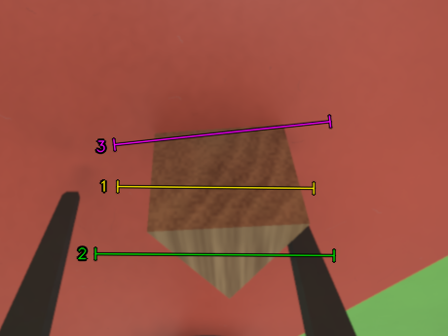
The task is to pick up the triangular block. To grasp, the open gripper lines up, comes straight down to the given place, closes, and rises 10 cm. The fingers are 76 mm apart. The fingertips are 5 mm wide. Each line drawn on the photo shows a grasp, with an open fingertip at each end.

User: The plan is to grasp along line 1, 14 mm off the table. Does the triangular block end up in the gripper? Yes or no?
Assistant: Yes
